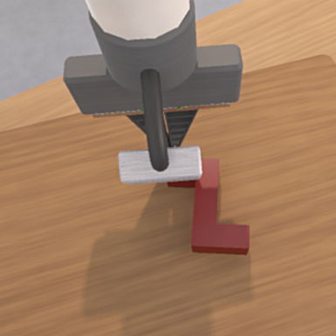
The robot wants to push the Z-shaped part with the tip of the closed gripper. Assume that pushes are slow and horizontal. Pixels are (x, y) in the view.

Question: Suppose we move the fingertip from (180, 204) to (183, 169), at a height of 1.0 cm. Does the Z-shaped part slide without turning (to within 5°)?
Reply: No
